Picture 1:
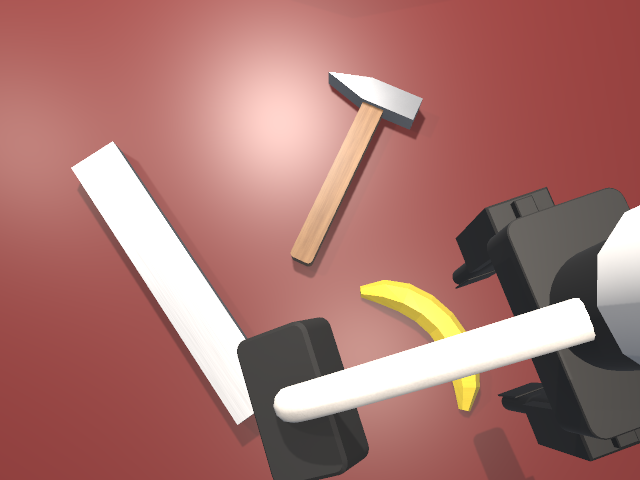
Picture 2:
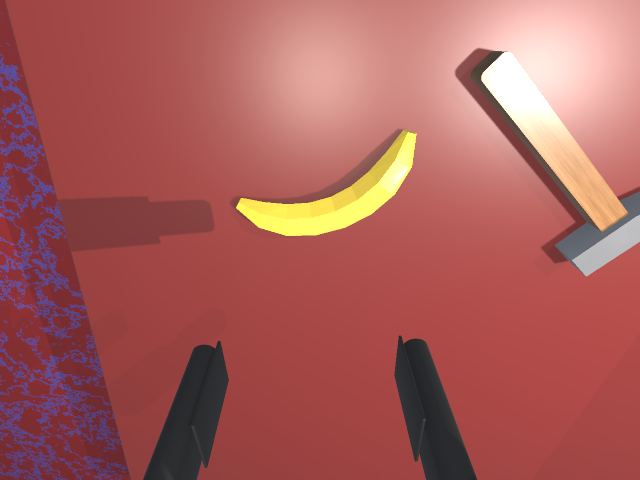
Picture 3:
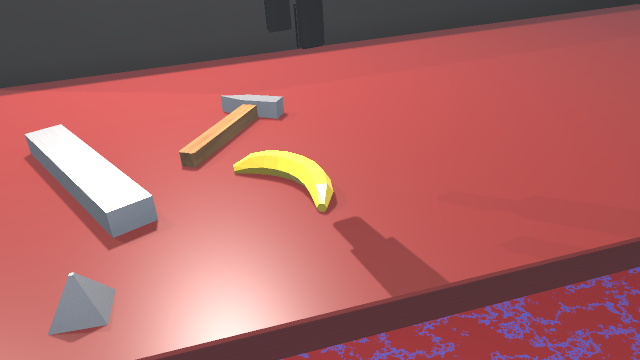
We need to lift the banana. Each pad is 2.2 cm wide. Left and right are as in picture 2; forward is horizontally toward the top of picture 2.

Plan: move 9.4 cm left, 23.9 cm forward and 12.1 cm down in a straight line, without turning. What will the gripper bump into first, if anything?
Nothing
